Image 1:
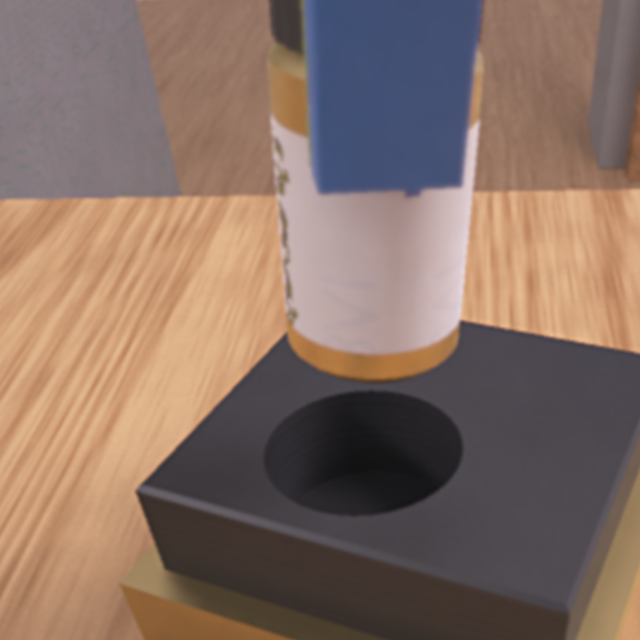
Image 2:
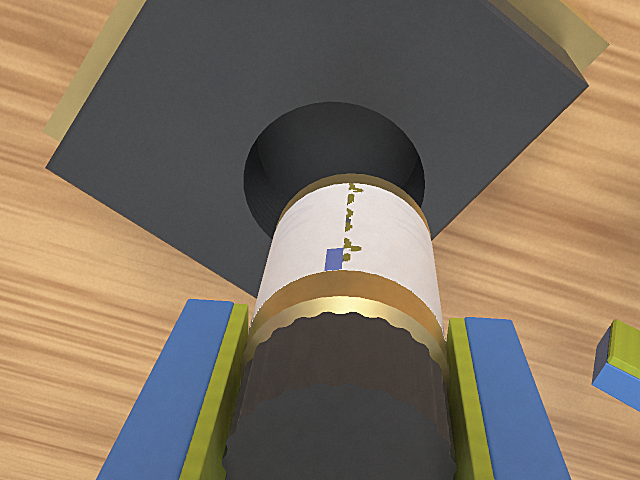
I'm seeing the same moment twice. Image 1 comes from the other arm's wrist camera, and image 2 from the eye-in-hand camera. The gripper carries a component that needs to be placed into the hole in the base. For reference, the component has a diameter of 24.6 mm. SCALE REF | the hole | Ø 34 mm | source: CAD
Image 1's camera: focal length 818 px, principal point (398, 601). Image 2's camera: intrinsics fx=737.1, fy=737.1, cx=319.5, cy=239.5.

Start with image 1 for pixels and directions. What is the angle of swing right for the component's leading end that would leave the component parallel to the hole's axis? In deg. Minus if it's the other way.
4
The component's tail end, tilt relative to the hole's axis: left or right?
right
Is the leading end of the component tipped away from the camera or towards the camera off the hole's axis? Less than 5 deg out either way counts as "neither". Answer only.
neither
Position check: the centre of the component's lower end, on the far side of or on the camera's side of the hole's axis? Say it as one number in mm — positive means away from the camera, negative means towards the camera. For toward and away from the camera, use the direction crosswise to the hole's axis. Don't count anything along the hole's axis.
-3.7
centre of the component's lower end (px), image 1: (373, 344)
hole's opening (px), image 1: (363, 448)
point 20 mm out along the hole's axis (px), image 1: (353, 342)
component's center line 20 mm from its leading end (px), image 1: (374, 203)
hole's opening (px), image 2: (333, 187)
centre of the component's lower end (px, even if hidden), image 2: (352, 239)
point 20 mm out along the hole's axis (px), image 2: (327, 245)
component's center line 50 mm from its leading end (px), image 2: (338, 473)
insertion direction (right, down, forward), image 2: [0.06, -0.54, 0.84]
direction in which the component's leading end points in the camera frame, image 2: [0.07, -0.47, 0.88]
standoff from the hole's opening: 21.7 mm
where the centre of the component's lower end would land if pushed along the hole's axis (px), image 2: (355, 176)
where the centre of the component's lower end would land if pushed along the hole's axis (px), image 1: (381, 460)
